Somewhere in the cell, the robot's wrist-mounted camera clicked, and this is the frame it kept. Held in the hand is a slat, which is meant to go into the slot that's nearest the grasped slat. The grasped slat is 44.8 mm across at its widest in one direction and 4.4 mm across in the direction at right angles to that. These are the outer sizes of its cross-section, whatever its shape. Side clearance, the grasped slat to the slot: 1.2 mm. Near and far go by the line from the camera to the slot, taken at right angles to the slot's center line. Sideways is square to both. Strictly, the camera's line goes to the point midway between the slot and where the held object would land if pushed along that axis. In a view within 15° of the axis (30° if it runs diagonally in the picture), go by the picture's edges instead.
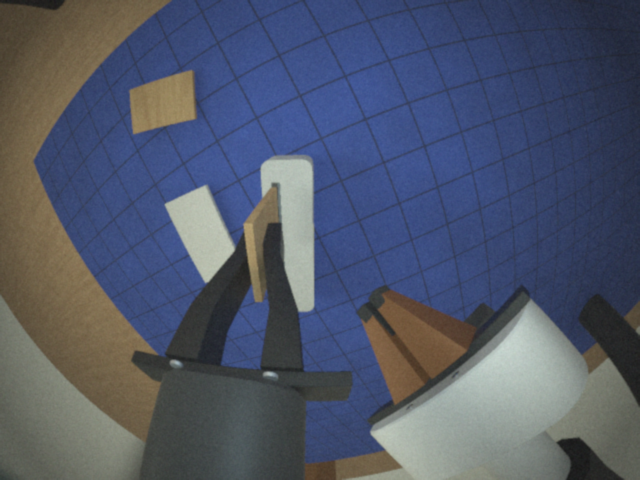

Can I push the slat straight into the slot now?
Yes. It's lined up and straight, so guide it straight in.
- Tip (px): [275, 217]
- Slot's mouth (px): [277, 212]
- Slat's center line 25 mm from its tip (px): [269, 230]
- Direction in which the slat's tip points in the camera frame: [0.00, -0.42, 0.91]
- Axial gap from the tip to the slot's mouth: 10 mm
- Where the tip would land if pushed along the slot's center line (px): [277, 212]
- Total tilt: 0°
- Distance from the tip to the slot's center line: 0 mm
